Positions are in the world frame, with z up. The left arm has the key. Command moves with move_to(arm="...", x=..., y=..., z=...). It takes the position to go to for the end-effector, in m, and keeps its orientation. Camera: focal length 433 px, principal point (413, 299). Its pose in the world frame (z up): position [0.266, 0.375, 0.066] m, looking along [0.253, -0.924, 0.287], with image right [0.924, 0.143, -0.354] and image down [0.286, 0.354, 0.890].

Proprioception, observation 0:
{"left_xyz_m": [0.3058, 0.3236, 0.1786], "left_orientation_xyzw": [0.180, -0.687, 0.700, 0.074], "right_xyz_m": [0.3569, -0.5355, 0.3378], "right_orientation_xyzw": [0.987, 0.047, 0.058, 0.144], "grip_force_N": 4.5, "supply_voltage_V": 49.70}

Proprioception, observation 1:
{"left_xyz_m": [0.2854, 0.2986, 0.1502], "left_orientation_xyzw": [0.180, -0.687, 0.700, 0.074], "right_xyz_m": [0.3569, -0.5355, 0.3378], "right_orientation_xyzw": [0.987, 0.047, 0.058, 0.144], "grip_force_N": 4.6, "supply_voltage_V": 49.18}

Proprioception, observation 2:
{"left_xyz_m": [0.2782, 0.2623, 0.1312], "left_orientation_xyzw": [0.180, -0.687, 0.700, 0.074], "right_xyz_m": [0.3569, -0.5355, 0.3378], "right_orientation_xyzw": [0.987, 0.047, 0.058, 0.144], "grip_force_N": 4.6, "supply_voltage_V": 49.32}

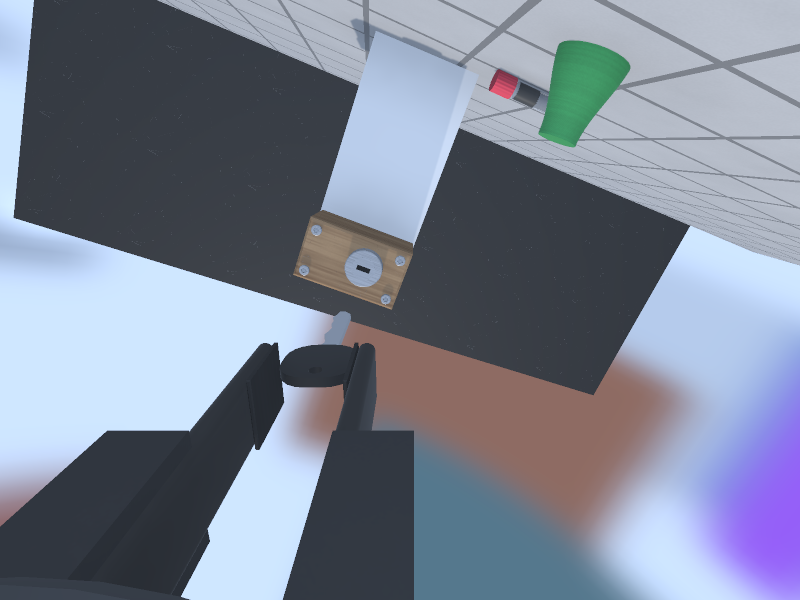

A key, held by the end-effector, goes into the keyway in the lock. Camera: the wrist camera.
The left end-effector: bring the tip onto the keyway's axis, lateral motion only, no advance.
move_to(arm="left", x=0.2783, y=0.2623, z=0.1306)
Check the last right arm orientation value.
[0.987, 0.047, 0.058, 0.144]
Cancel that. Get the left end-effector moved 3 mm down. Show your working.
Now at [0.2782, 0.2623, 0.1312]
Move by [0.0000, 0.0000, -0.0030]
x: 0.2782 + 0.0000 = 0.2782
y: 0.2623 + 0.0000 = 0.2623
z: 0.1312 - 0.0030 = 0.1282
=> move_to(arm="left", x=0.2782, y=0.2623, z=0.1282)
